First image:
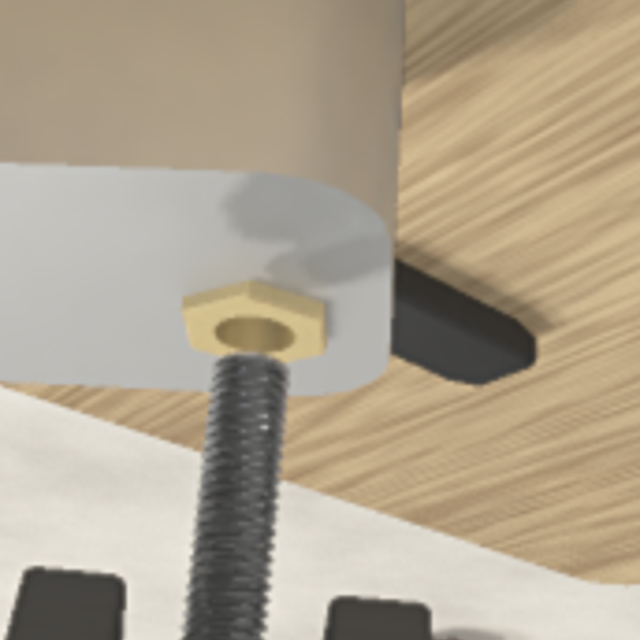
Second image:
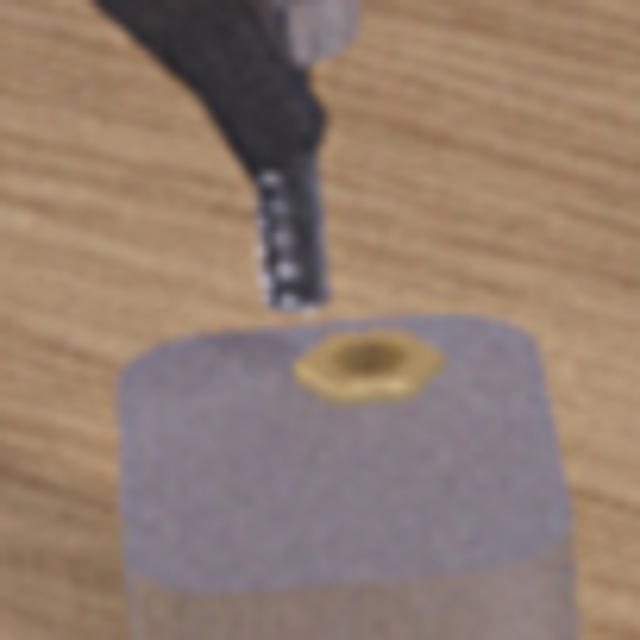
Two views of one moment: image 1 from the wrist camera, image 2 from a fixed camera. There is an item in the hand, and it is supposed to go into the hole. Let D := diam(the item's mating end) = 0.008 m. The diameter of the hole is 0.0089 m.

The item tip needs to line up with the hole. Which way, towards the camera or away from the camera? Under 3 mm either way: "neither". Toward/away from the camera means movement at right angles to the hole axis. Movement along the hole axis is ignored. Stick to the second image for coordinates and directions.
neither
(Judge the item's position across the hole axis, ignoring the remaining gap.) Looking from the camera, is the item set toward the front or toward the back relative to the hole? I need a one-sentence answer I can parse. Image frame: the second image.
It is set toward the back.
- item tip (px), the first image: [251, 367]
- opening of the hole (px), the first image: [254, 335]
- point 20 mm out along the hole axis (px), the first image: [236, 512]
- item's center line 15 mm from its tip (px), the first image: [236, 510]
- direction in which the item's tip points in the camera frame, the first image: [0.07, -0.86, 0.50]
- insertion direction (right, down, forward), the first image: [0.07, -0.86, 0.50]
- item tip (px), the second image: [298, 301]
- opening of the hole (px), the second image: [368, 357]
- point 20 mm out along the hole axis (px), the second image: [354, 196]
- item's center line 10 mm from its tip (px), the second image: [290, 220]
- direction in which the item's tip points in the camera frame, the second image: [0.03, 0.84, 0.55]
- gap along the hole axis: 7.3 mm
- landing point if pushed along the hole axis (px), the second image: [303, 359]
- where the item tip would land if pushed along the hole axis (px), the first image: [258, 303]
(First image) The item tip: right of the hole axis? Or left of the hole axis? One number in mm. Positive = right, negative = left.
0.1
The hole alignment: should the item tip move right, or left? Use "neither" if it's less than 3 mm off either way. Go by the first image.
neither
